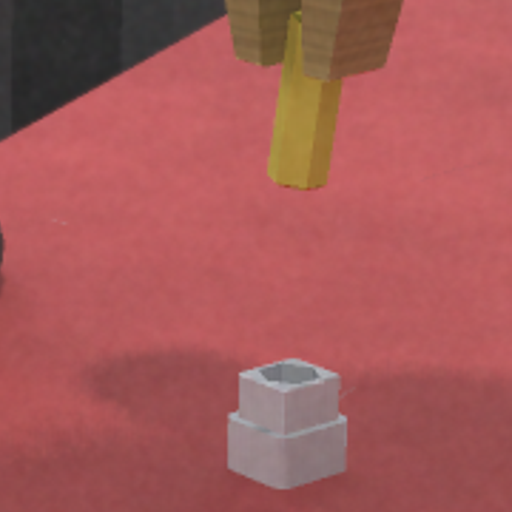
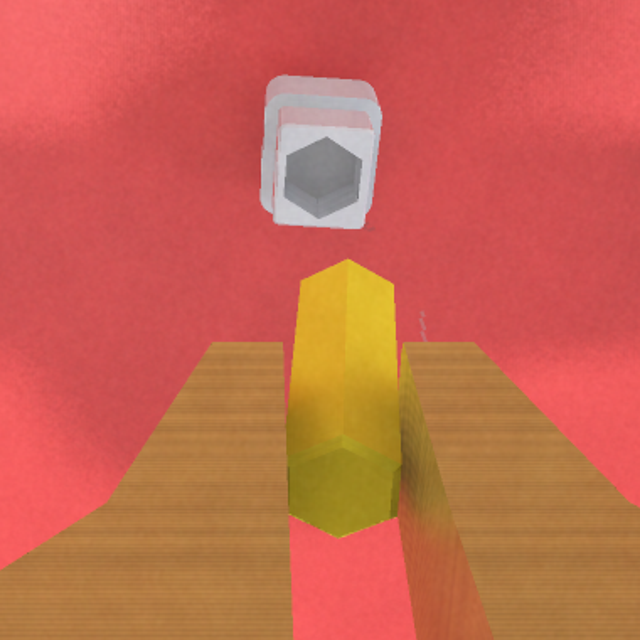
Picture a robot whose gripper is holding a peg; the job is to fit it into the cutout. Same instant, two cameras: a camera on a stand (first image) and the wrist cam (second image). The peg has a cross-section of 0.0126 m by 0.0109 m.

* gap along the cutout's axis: 0.0410 m
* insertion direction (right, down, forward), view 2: [0.00, -0.48, 0.88]
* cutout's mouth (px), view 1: (289, 373)
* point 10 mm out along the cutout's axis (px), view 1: (291, 328)
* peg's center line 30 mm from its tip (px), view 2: (341, 458)
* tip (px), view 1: (296, 182)
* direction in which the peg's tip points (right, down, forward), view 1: [-0.09, 0.93, 0.35]
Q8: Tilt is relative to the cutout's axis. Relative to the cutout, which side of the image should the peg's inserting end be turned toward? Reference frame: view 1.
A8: Right
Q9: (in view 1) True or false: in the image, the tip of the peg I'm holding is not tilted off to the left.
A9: False
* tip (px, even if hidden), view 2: (346, 302)
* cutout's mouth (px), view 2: (322, 178)
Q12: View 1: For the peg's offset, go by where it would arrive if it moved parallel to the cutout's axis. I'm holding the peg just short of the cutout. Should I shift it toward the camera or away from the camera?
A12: I should shift it toward the camera.
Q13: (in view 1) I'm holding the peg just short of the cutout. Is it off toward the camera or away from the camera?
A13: It's off away from the camera.
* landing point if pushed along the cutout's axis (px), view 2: (328, 184)
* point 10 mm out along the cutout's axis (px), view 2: (325, 202)
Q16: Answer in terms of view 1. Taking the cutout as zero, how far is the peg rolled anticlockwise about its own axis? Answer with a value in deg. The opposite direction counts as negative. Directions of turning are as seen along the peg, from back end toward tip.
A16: 4
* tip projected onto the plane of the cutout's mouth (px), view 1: (289, 371)
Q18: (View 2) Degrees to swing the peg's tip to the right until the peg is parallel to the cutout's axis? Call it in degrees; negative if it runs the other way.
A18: -5
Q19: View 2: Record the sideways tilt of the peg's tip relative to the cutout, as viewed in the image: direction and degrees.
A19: Right, 5°
